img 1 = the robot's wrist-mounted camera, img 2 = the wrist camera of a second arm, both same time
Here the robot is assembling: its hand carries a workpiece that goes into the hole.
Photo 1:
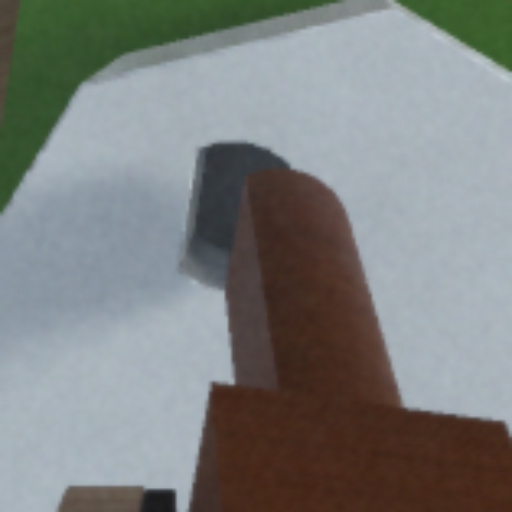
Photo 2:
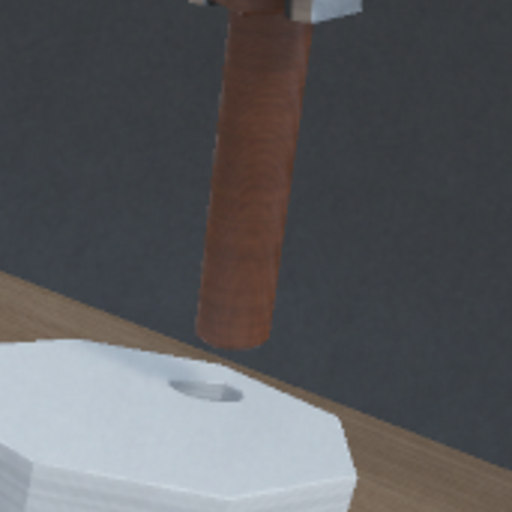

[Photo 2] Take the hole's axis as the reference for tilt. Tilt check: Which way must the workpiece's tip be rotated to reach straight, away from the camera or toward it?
The tip must be rotated 9.8° toward the camera.
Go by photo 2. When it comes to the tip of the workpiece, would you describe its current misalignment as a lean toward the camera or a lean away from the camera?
Away
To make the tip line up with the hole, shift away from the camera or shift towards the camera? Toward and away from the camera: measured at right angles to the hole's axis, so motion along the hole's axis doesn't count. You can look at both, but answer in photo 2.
Away
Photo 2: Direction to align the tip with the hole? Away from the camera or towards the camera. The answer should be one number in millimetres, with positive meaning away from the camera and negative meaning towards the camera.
+4
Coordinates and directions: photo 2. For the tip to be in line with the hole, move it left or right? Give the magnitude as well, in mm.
3 mm left
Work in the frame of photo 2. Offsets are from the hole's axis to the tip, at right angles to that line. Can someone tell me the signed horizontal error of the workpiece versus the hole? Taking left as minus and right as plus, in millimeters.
+3 mm
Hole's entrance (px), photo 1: (232, 216)
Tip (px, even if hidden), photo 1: (276, 236)
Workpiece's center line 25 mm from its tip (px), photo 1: (292, 324)
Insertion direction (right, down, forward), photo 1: [-0.01, -0.02, 1.00]
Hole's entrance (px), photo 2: (206, 388)
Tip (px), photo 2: (231, 337)
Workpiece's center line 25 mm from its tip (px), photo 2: (245, 223)
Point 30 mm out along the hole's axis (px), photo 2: (237, 254)
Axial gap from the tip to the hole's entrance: 14 mm
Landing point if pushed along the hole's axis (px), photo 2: (217, 396)
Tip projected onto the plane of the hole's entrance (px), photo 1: (278, 218)
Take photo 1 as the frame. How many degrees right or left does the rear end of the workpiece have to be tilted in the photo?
4.5° left.
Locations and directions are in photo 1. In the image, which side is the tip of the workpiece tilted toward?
Left
